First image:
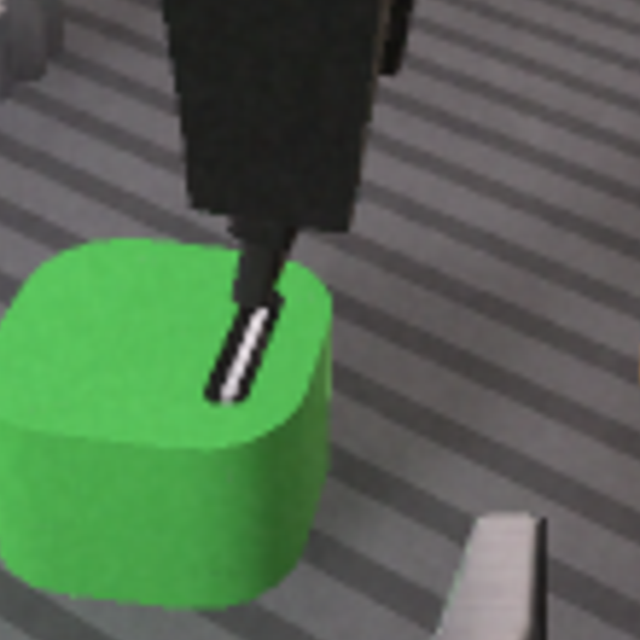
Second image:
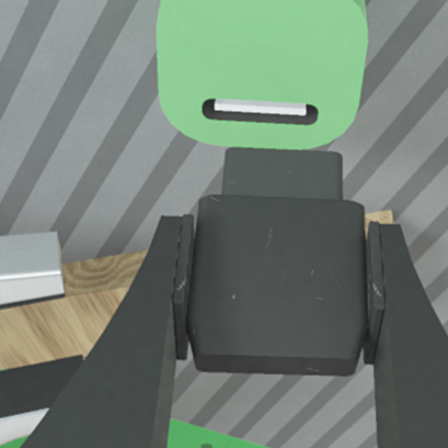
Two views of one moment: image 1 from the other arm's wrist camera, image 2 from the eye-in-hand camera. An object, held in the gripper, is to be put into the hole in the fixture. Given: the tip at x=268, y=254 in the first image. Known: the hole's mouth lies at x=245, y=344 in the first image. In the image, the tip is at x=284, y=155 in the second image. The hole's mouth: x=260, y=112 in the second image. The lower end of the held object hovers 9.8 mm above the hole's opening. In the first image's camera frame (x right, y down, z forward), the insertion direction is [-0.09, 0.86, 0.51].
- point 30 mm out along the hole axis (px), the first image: x=242, y=123
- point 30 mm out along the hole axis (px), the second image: x=254, y=233
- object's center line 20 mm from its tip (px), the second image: x=280, y=253
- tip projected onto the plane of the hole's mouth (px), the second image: x=284, y=120
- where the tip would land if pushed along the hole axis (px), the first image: x=268, y=321
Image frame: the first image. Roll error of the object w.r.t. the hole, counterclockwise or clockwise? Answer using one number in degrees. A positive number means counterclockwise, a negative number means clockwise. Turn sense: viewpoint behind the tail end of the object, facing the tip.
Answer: 1
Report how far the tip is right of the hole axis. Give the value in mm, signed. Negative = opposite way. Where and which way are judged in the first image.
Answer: 3
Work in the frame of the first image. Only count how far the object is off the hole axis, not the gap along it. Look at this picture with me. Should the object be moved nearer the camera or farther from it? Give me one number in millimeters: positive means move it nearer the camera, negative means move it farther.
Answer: +4 mm
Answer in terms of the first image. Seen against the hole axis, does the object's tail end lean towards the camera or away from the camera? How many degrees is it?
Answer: 3° towards
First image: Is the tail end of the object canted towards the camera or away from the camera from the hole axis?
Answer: towards
